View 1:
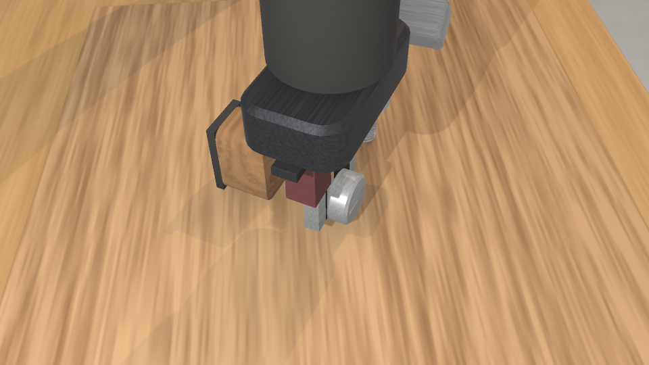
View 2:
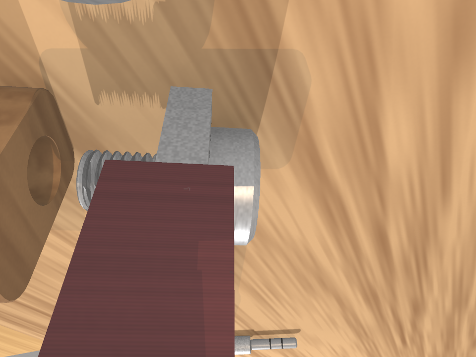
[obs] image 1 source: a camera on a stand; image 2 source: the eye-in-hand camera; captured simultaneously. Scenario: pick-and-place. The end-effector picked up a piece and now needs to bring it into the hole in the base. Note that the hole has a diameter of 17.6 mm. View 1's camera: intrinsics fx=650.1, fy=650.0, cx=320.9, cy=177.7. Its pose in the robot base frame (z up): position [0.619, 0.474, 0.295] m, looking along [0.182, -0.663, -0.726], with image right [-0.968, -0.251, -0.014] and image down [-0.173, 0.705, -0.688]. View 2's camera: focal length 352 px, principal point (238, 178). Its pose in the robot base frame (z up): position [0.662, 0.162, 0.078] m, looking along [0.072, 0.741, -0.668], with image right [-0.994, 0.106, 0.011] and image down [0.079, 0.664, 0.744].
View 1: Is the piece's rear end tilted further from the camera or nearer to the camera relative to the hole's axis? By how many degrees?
0.0°

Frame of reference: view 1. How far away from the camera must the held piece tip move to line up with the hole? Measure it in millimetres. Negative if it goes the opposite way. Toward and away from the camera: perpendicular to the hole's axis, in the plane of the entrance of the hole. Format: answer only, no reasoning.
1.8

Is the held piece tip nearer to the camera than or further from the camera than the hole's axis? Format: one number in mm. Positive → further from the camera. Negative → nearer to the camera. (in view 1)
-1.8

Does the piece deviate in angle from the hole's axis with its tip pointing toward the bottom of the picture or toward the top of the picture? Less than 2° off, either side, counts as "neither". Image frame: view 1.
neither

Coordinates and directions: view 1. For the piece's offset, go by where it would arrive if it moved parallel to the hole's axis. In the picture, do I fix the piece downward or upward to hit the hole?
Fix it upward in the picture.

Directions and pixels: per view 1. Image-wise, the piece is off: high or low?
Low
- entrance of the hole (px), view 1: (276, 171)
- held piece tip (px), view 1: (289, 177)
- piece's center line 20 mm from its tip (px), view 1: (320, 188)
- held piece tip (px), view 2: (87, 179)
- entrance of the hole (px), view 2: (45, 170)
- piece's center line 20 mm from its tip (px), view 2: (166, 183)
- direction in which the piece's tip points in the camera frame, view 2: [-1.00, -0.05, -0.07]
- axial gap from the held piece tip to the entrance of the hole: 9.8 mm
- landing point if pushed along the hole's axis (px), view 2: (47, 178)
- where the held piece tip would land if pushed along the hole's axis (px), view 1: (275, 172)
